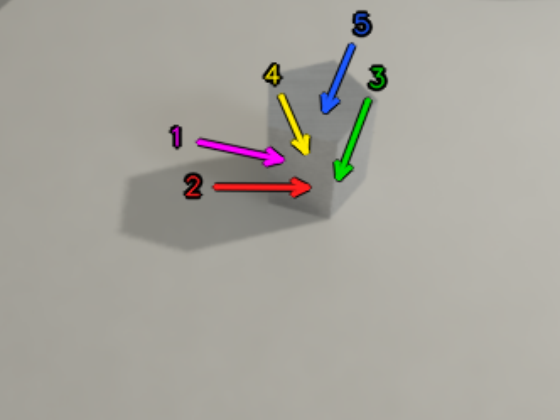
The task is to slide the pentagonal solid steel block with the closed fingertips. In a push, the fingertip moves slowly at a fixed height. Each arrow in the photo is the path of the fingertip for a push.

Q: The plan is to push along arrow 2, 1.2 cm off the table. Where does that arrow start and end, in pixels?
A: From [215, 186] to [306, 187]

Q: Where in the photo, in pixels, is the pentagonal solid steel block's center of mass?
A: [314, 141]

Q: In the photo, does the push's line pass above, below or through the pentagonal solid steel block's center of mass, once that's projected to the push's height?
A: Below it

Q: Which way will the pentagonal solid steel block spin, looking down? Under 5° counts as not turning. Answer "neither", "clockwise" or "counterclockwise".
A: counterclockwise
